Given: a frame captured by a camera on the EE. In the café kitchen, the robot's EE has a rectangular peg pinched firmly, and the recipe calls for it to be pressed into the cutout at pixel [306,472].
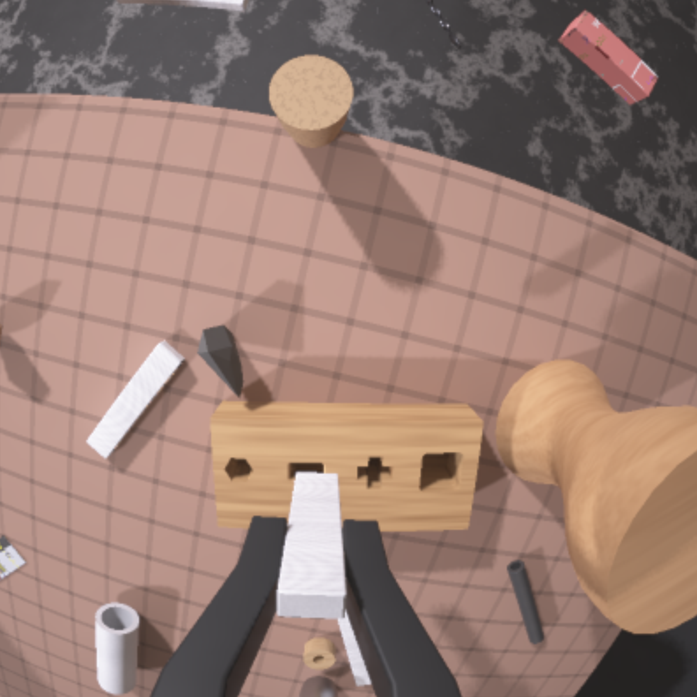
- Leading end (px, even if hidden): (316, 482)
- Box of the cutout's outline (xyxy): [289, 463, 323, 481]
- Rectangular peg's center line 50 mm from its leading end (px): (313, 552)
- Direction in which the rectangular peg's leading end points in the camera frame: [0.03, -0.14, 0.99]
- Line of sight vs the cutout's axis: 25°
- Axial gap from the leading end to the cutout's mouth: 47.6 mm
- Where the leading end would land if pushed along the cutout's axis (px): (319, 435)
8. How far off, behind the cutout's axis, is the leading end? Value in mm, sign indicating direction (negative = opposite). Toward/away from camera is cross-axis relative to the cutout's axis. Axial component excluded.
-19.0
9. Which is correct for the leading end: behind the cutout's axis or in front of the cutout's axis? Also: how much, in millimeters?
In front, 19.0 mm
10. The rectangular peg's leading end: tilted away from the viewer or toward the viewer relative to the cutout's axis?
Away
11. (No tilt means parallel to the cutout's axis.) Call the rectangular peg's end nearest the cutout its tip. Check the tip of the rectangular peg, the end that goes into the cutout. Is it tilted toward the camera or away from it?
Away from it
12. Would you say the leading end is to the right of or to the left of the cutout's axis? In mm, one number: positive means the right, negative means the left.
4.5
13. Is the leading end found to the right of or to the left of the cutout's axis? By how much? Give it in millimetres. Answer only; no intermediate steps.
Right, 4.5 mm
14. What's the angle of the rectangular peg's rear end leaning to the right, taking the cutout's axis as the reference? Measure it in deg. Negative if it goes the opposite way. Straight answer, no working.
0
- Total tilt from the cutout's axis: 5°
